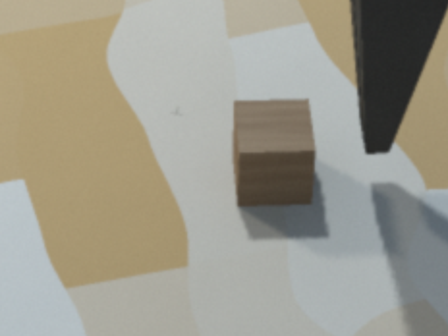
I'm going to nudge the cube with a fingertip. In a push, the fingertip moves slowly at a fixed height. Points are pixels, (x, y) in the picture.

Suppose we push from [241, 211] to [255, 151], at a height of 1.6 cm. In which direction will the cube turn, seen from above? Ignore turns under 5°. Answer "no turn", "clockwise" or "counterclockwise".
clockwise

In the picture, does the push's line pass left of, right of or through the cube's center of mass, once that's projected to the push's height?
Left of it

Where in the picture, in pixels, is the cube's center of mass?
[273, 152]

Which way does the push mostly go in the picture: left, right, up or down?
up
